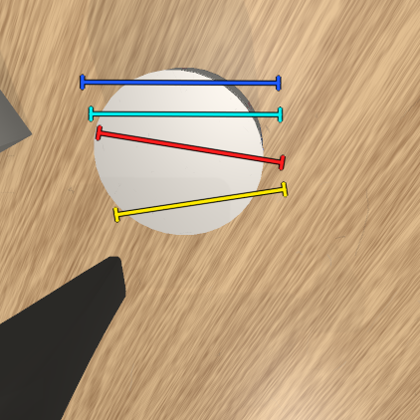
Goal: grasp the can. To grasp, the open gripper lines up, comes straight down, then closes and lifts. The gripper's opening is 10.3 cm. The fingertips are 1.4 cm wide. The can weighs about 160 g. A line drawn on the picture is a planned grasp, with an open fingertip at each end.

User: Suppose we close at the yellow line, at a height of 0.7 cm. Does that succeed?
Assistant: No.
